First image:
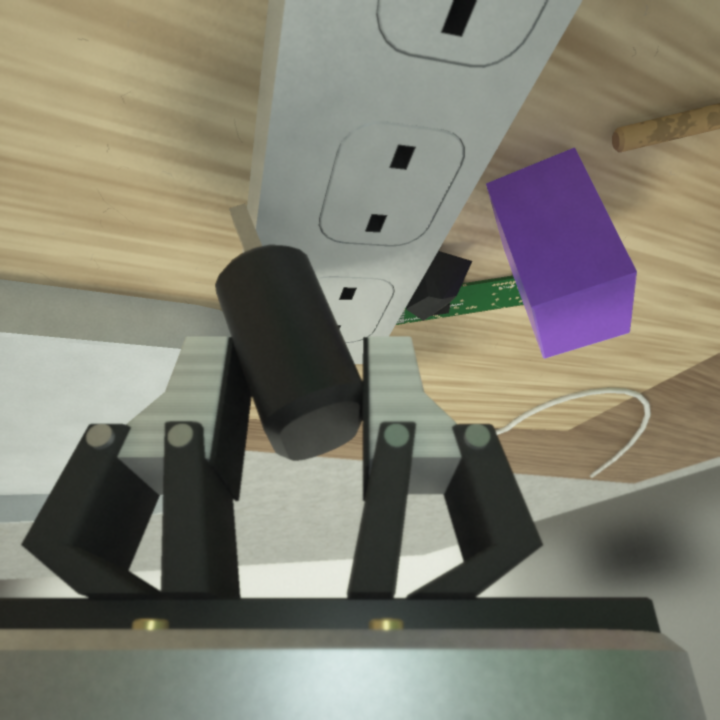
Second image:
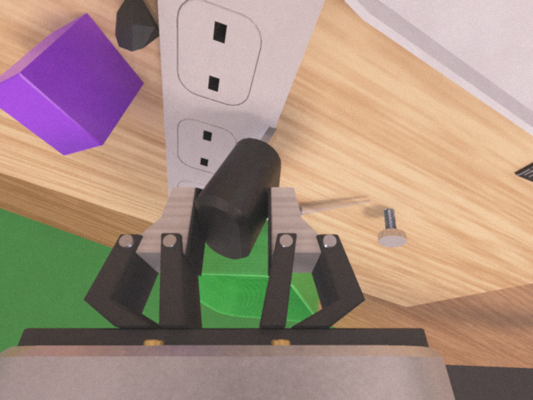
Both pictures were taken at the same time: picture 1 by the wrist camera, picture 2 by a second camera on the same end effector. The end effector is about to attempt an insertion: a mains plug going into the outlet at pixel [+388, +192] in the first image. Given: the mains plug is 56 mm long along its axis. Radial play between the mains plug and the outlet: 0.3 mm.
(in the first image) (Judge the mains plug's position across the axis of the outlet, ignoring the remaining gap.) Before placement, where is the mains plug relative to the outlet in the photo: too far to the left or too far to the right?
It's too far to the left.
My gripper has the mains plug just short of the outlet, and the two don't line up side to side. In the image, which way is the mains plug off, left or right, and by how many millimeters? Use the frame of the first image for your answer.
Left, 37.8 mm
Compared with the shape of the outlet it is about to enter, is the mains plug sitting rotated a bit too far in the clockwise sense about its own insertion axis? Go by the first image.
No
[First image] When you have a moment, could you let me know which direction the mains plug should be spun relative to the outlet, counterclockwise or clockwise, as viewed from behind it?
Clockwise
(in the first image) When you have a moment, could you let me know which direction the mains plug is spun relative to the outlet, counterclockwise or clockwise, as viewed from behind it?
Counterclockwise
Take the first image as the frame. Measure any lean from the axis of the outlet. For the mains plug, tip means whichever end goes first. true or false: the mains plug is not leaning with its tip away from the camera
true
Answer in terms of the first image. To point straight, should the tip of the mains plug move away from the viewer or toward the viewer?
away
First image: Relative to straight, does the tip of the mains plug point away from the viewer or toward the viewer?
toward
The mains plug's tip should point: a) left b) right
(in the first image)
b
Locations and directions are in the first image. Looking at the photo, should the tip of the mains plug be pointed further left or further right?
It should be pointed further right.
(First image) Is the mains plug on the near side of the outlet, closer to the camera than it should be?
No
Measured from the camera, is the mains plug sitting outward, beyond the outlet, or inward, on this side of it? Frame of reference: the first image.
Outward
